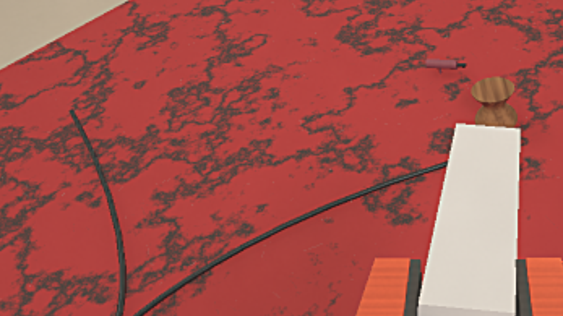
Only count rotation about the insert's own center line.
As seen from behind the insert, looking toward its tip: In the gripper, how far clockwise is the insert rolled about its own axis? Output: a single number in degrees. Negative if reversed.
3.0
